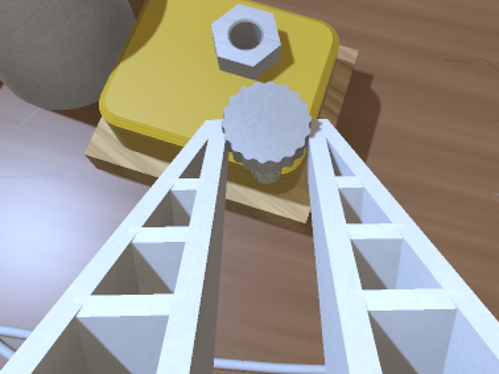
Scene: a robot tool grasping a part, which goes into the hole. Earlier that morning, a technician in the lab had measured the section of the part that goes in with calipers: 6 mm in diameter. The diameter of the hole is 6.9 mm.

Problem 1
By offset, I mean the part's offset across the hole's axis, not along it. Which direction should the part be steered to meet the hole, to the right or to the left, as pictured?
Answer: It should be steered to the left.
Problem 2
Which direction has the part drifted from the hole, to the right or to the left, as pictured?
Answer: It has drifted to the right.
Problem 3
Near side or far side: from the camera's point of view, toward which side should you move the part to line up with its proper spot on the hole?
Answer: Far side
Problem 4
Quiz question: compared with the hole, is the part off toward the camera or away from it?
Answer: Toward it
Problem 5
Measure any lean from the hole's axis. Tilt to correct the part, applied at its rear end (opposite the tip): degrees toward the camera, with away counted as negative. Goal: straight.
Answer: 2°
